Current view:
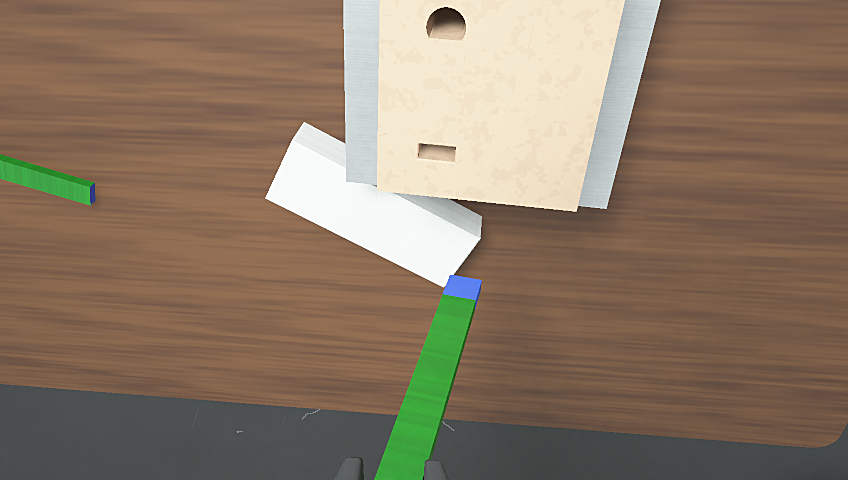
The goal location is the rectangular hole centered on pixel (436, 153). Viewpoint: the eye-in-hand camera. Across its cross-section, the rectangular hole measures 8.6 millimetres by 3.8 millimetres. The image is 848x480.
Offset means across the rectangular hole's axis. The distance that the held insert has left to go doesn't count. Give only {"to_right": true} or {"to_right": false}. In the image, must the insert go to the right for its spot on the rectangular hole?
{"to_right": false}

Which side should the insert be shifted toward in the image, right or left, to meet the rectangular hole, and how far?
Left, 11.1 mm

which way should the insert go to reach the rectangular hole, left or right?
left

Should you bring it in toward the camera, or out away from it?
In toward the camera

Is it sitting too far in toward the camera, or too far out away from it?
Too far out away from it

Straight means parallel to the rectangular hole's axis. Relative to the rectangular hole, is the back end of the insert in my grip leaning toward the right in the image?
No

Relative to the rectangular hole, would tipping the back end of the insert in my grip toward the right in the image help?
Yes

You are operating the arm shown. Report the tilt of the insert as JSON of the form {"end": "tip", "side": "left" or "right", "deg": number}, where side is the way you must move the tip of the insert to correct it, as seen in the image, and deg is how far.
{"end": "tip", "side": "left", "deg": 8}
